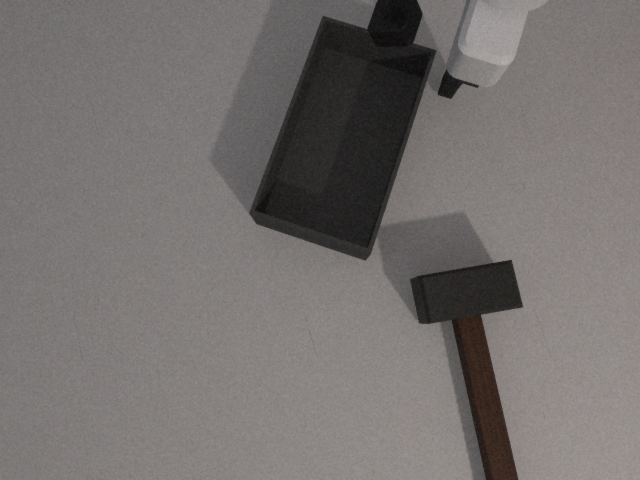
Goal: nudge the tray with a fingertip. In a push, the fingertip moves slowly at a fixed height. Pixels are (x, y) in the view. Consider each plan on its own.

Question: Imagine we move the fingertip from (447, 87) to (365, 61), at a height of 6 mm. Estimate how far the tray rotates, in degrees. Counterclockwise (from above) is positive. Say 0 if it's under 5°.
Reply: 27

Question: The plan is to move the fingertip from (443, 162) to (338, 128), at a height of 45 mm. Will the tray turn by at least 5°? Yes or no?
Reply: No

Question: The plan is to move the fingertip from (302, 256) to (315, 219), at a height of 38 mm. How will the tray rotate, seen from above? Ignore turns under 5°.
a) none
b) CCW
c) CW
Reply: a

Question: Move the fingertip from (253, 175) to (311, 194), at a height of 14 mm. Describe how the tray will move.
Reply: It slides, and turns counterclockwise by about 20° (seen from above).

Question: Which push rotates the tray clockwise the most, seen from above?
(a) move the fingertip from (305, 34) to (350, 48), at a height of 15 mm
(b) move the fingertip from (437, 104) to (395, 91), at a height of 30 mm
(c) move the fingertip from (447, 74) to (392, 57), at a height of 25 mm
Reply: (a)

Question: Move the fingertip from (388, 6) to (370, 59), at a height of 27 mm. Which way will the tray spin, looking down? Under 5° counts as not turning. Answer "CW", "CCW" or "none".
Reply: none
